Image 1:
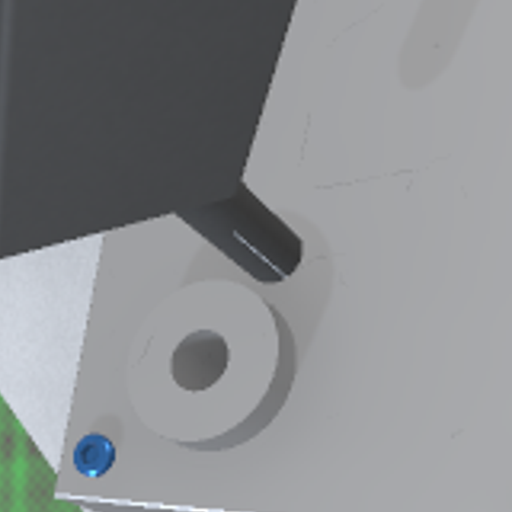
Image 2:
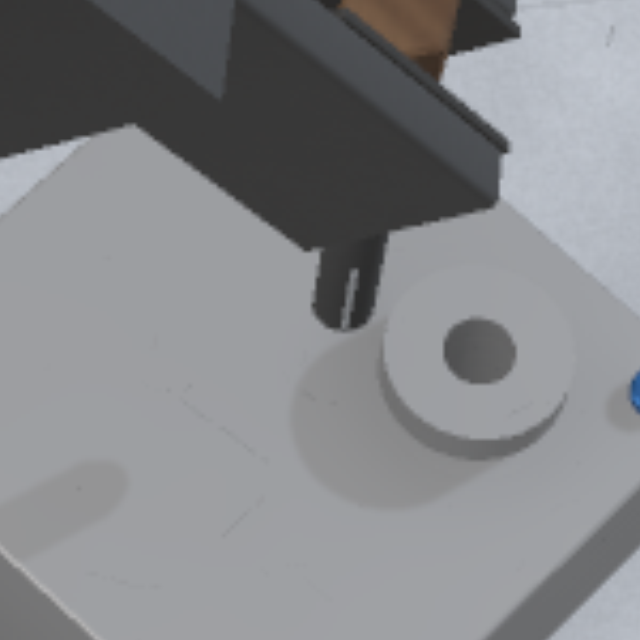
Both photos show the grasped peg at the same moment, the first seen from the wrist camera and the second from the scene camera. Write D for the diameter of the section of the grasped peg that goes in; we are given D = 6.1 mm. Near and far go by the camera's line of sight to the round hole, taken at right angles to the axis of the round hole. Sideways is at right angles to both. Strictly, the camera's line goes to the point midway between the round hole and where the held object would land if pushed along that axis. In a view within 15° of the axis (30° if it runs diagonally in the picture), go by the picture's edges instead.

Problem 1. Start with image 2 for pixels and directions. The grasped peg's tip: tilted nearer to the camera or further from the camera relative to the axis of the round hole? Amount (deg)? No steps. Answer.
nearer, 1°
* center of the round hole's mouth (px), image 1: [199, 360]
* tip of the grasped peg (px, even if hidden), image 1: [277, 257]
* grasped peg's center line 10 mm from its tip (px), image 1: [238, 223]
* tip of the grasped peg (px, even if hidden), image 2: [342, 307]
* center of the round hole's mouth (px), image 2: [479, 351]
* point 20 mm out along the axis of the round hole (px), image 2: [505, 262]
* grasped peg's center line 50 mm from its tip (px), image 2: [390, 48]
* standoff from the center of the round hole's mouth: 7 mm
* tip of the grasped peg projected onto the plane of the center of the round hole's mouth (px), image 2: [335, 339]
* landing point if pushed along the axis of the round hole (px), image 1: [304, 280]
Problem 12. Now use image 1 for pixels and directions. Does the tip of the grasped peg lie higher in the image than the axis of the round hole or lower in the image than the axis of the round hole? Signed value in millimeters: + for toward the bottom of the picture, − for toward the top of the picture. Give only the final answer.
-13
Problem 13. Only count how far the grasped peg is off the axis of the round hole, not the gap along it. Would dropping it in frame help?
Yes
